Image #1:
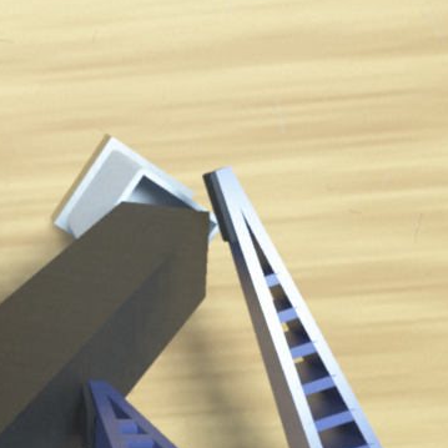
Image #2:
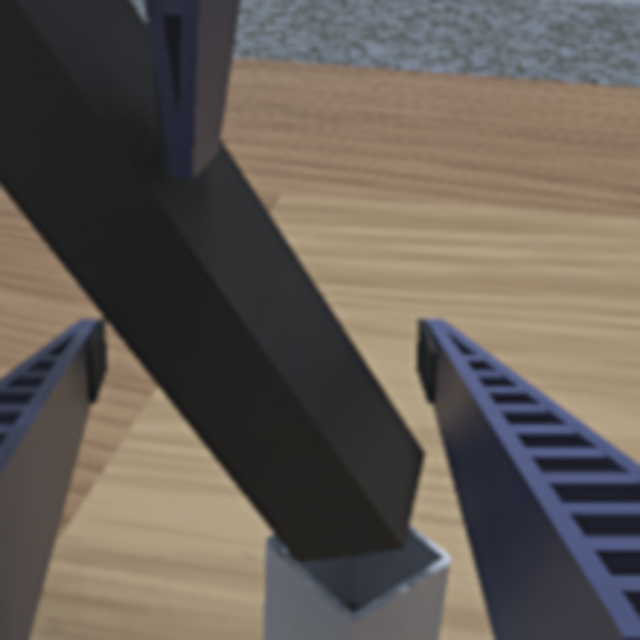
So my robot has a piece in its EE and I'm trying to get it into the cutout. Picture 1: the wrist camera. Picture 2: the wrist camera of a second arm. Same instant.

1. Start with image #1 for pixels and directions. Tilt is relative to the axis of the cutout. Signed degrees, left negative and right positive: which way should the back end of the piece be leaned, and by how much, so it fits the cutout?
+30°

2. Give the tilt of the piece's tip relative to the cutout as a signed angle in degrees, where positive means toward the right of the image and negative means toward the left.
+30°

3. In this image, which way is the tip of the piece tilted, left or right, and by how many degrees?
Right, 30 degrees

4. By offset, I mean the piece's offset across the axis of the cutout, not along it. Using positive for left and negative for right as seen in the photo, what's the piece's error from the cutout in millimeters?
-0.9 mm

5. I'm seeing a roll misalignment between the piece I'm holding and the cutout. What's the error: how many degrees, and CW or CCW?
33° CCW

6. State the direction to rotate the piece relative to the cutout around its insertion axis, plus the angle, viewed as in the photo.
clockwise, 33°

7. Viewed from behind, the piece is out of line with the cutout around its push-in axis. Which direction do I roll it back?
Clockwise

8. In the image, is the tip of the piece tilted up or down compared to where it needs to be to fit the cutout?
up

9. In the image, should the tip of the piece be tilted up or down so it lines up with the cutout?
down

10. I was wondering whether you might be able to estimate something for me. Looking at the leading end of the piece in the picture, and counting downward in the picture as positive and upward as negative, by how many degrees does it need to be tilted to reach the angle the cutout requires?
+10°
